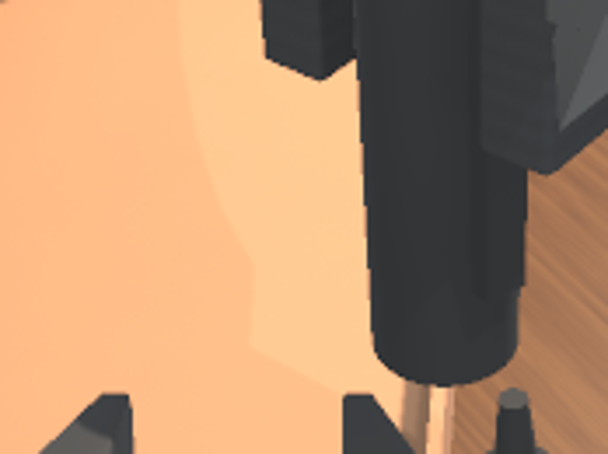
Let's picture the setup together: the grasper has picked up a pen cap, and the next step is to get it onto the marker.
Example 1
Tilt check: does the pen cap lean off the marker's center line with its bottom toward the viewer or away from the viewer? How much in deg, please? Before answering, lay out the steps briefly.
If it were straight, the pen cap would be seen about 47° from end-on
It's seen about 49° from end-on
Its top leans 49 - 47 = 2° away from the viewer, so its bottom points toward the viewer
Answer: 2 deg toward

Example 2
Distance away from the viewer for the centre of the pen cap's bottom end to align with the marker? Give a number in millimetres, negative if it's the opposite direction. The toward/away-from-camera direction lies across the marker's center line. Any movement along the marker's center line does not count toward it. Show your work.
Bottom at [445, 339], marker at [513, 398]
Gap along the axis ≈ 5.4 mm
Pushed straight on, it lands at [448, 378]
Its miss has a component of 24.0 px away from the viewer
Scale that way ≈ 6.92 px/mm
Offset = 24.0 / 6.92 = 3.5 mm
Answer: -3.5

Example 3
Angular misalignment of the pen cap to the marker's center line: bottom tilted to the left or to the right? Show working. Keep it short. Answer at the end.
Bottom at [445, 339]
30 mm back along its center line: [440, 84]
If it were straight, that would be at [425, 89]
The difference has a component of 15.2 px to the right
At about 11.33 px/mm, that's 15.2 / 11.33 = 1.3 mm
Its top leans asin(1.3 / 30) = 2° that way, so its bottom points to the left
Answer: Left
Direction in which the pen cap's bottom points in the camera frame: [0.05, 0.76, 0.65]
